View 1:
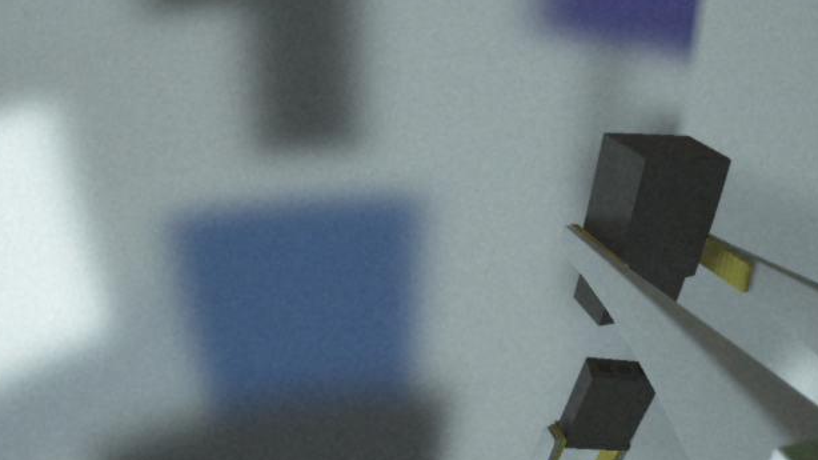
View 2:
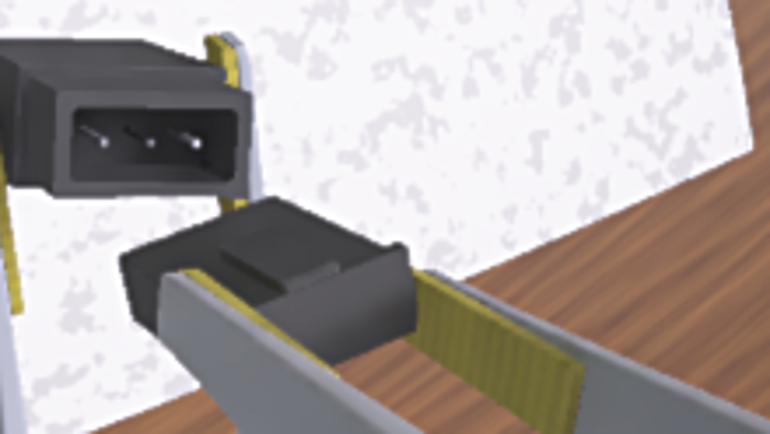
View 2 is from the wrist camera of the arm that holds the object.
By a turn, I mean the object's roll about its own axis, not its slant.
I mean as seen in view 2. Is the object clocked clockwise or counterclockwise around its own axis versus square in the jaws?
counterclockwise

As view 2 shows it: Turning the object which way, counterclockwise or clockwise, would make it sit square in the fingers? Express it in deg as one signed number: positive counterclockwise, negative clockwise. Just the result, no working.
-19

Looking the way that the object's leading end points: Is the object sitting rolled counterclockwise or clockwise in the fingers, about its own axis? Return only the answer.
counterclockwise
